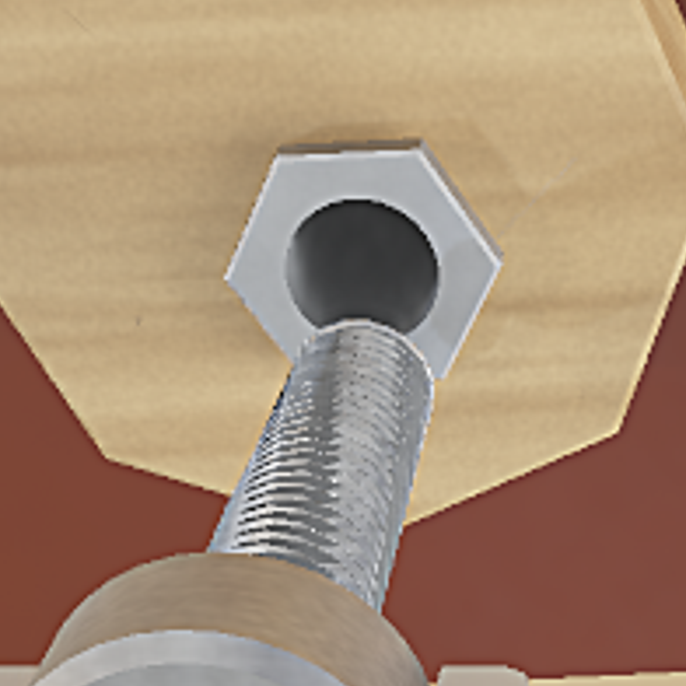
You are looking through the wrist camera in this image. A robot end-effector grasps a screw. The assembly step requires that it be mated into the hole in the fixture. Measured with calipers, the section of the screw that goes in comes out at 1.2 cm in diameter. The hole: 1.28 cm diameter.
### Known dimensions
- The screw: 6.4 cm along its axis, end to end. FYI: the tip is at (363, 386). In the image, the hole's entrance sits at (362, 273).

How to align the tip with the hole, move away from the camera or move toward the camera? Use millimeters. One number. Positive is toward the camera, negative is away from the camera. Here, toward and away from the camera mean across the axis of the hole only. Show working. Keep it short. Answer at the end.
Tip at (363, 386), hole at (362, 273)
Gap along the axis ≈ 7.3 mm
Pushed straight in, it lands at (372, 351)
Its miss has a component of 71.9 px away from the camera
Scale that way ≈ 11.09 px/mm
Offset = 71.9 / 11.09 = 6.5 mm
Final answer: 6.5

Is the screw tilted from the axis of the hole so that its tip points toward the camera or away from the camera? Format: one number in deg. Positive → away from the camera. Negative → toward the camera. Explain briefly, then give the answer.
Tip at (363, 386)
30 mm back along its center line: (306, 547)
If it were straight, that would be at (322, 565)
The difference has a component of 12.7 px toward the camera
At about 12.71 px/mm, that's 12.7 / 12.71 = 1.0 mm
Its tail end leans asin(1.0 / 30) = 2° that way, so its tip points away from the camera
Final answer: 2
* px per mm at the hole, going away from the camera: 11.3
